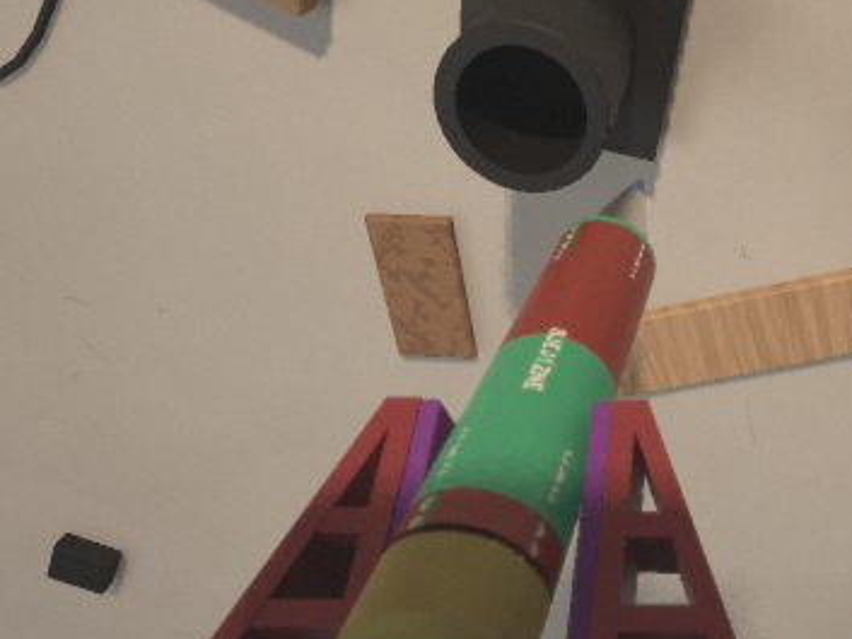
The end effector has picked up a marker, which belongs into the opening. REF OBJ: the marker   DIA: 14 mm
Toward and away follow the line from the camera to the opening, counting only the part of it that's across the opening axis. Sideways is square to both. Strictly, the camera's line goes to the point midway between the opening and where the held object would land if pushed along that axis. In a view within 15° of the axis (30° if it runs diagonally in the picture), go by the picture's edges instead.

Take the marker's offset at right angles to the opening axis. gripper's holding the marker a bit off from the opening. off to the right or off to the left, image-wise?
to the right

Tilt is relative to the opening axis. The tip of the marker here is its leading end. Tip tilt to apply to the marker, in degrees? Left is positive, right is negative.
+4°

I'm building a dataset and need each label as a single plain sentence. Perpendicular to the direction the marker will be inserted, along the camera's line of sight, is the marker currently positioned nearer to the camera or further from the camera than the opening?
It is positioned further from the camera.

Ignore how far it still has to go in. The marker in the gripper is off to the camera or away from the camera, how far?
Away from the camera, 1.8 mm.

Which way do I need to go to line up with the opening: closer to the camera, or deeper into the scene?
Closer to the camera.
